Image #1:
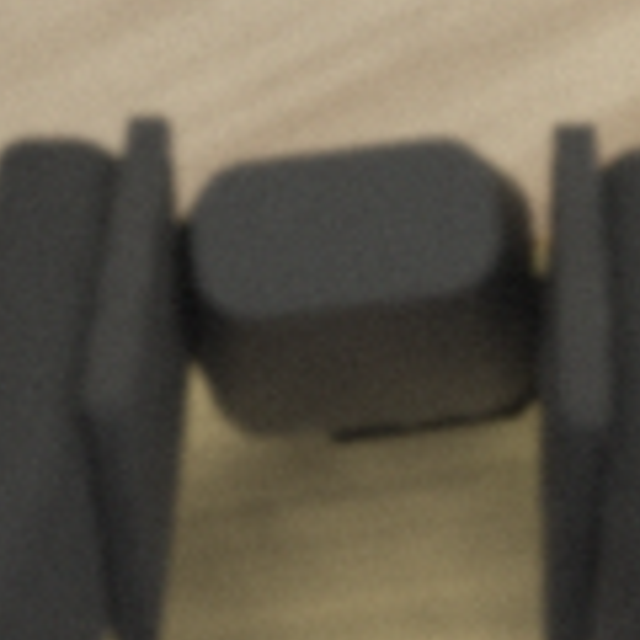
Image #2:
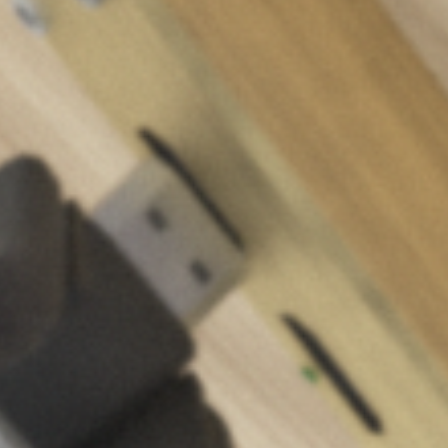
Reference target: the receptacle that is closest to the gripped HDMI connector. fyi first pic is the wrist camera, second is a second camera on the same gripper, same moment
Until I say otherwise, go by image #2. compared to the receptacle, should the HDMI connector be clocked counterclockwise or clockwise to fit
counterclockwise
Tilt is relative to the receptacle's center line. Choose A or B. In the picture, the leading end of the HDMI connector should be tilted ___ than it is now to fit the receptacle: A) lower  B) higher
A
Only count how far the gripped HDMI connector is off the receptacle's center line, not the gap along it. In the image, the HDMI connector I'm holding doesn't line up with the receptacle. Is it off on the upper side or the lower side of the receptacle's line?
lower
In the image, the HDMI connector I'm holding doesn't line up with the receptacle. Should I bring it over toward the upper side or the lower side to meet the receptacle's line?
upper
